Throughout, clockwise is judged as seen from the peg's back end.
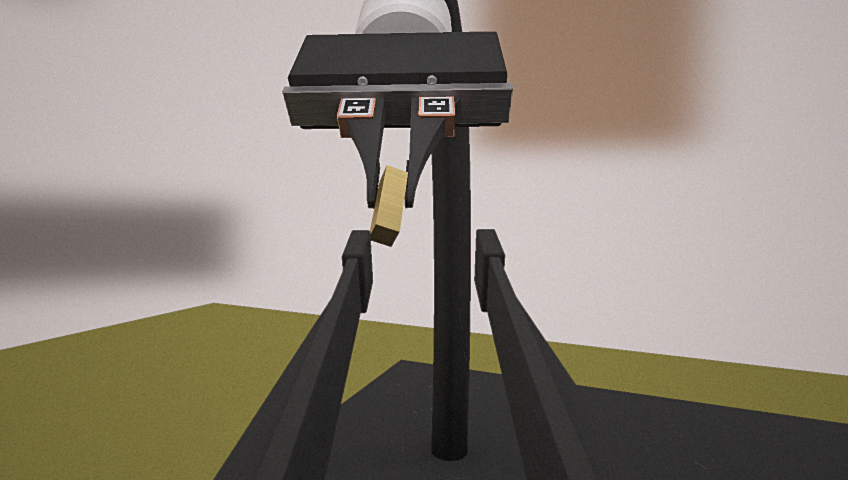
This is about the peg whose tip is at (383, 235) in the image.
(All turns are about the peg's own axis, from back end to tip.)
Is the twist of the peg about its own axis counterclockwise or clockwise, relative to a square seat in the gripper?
Counterclockwise
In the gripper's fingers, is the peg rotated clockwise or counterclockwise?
Counterclockwise
